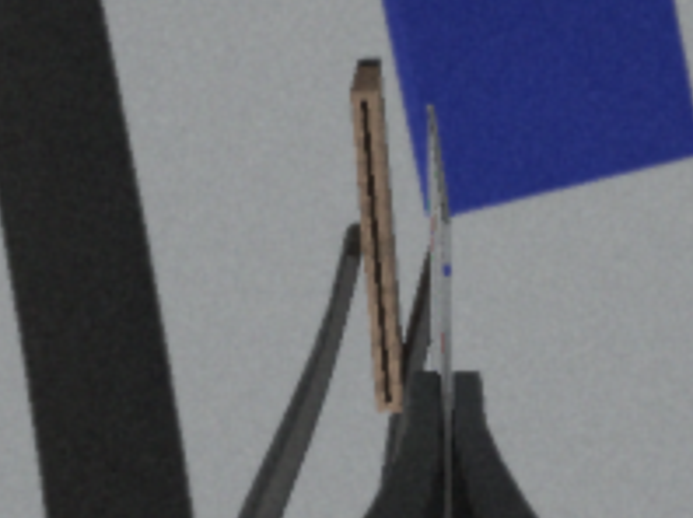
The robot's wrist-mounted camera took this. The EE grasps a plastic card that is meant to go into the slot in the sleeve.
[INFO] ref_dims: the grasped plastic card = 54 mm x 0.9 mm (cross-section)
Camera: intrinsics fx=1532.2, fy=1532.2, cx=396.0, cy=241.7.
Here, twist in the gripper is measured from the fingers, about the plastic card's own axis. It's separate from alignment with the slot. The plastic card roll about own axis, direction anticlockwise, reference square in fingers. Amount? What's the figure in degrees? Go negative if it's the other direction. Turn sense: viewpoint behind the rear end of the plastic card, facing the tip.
0
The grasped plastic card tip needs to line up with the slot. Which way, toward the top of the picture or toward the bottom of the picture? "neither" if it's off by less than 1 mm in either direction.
down
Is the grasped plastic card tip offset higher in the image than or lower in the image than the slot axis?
higher
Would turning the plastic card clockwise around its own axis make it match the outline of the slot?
no
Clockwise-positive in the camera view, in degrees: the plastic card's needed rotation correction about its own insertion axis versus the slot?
-3°
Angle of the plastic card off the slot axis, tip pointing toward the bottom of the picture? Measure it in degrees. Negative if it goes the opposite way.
0
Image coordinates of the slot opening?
(376, 255)
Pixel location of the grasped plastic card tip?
(432, 273)
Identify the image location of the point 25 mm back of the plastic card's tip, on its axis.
(436, 316)
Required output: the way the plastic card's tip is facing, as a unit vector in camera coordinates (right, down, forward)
[0.00, -0.22, 0.97]
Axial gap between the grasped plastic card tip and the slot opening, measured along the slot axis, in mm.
Unclear when looking along the axis: probably 4 to 32 mm. A look from the side would help.
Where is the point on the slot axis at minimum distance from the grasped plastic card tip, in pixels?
(374, 289)
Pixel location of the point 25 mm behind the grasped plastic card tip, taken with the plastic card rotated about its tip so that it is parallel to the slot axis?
(436, 316)
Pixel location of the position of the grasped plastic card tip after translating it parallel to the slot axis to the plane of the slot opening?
(430, 240)
